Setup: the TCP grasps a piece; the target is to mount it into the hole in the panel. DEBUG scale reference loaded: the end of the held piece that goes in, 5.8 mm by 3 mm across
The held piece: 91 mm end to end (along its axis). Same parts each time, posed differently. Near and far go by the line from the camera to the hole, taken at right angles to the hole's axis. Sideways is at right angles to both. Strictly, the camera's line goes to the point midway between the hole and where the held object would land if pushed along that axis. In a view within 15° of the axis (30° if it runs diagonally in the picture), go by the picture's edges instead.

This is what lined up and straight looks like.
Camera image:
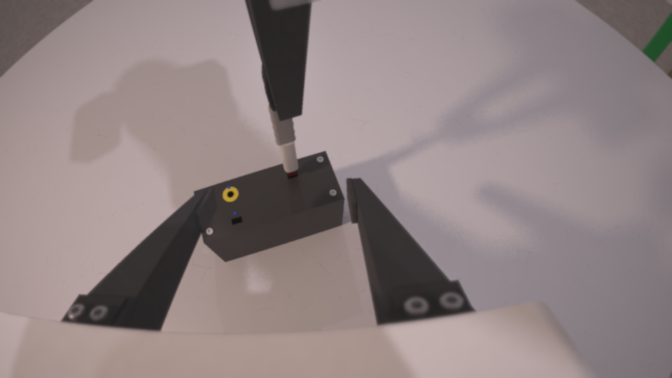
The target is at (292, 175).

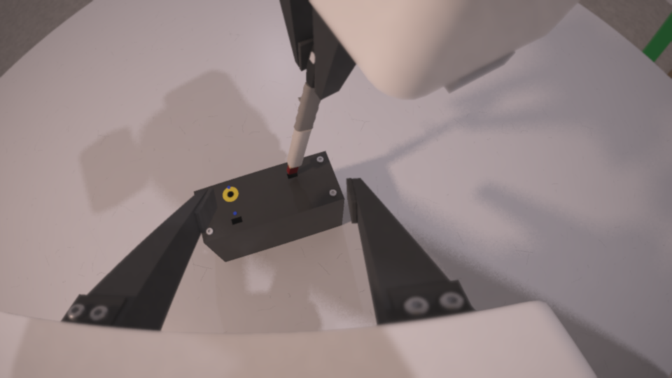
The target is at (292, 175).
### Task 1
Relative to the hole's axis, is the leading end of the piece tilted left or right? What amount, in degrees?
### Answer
16 deg left
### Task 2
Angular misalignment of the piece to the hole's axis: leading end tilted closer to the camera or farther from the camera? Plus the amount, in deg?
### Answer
9 deg closer
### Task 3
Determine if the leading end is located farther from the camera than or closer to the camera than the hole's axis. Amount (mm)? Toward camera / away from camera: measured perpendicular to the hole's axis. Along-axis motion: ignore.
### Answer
0.1 mm farther
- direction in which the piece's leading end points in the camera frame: [-0.26, 0.59, 0.76]
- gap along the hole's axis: 4.1 mm

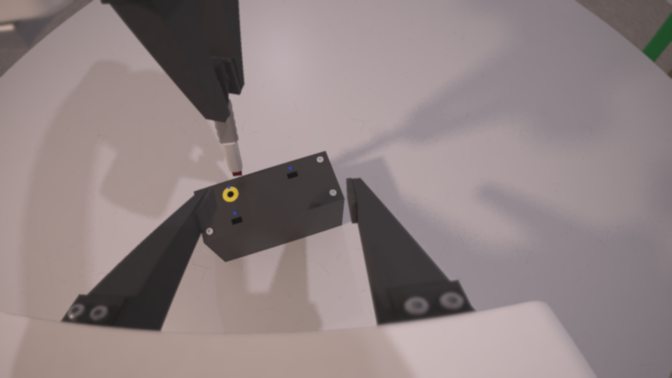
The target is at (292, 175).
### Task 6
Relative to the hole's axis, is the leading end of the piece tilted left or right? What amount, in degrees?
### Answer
6 deg left
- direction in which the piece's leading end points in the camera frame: [-0.12, 0.45, 0.88]
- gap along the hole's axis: 4.1 mm

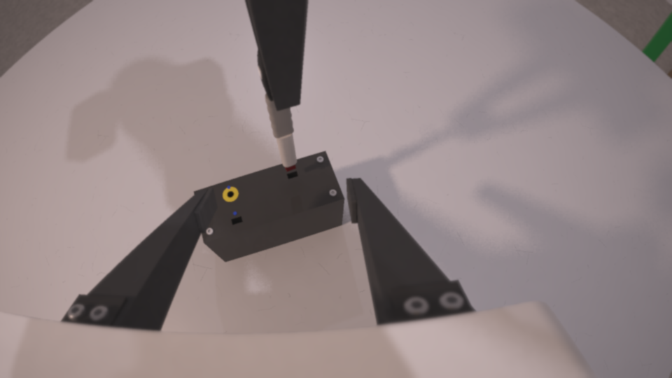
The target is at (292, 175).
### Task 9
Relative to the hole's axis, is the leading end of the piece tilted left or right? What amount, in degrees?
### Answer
0 deg
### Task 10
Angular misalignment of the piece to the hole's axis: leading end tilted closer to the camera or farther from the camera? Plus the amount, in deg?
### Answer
0 deg
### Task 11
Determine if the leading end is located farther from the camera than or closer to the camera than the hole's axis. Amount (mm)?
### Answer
1.2 mm closer
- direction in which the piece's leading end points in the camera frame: [-0.02, 0.43, 0.90]
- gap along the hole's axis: 11.0 mm

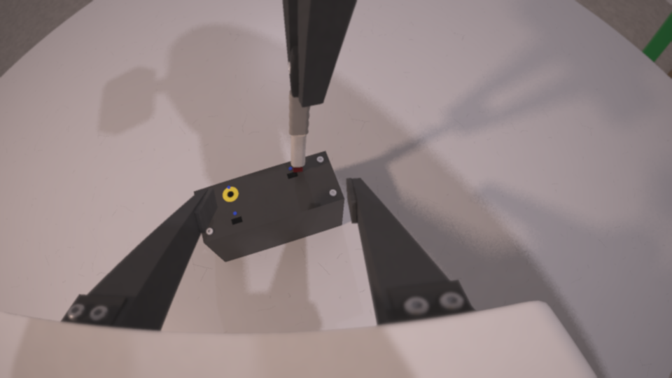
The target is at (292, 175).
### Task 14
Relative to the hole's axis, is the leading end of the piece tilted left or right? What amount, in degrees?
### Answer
6 deg left
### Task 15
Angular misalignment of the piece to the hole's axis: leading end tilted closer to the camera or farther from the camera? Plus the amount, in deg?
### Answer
4 deg closer
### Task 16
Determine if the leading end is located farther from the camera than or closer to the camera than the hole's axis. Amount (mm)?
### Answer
2.5 mm farther
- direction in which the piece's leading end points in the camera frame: [-0.11, 0.50, 0.86]
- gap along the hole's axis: 0.5 mm

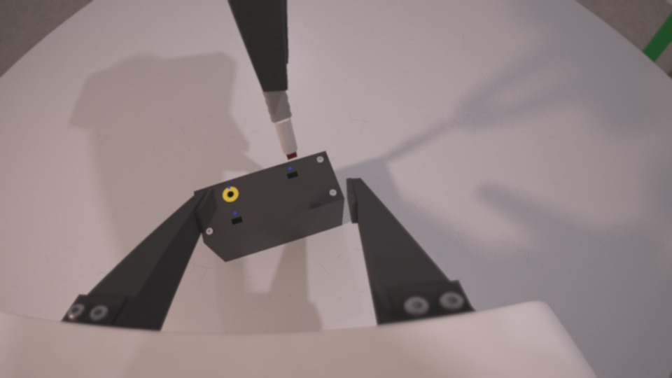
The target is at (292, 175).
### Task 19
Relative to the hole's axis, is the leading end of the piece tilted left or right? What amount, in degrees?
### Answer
3 deg right
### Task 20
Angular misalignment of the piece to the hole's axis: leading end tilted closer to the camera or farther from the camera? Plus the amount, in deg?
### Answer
1 deg closer
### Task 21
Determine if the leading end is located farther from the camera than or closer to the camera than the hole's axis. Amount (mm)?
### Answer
2.3 mm farther
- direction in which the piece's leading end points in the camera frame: [0.03, 0.44, 0.90]
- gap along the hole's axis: 18.0 mm

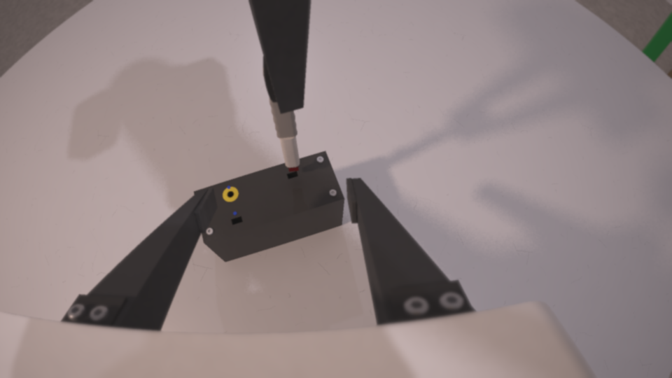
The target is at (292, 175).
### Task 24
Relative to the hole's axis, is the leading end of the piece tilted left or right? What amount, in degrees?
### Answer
0 deg
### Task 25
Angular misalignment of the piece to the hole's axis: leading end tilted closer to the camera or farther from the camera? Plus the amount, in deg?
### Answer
0 deg
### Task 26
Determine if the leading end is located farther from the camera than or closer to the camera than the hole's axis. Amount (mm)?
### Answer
0.5 mm closer
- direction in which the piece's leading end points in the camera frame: [-0.02, 0.43, 0.90]
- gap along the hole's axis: 7.9 mm

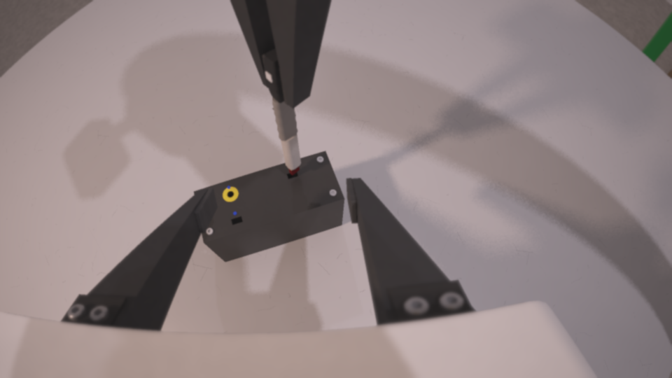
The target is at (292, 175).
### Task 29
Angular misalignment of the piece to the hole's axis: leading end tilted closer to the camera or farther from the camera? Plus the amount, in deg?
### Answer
3 deg closer
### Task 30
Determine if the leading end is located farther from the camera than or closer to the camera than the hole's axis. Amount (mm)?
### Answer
0.3 mm farther
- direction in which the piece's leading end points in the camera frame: [-0.02, 0.47, 0.88]
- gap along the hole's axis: 3.9 mm
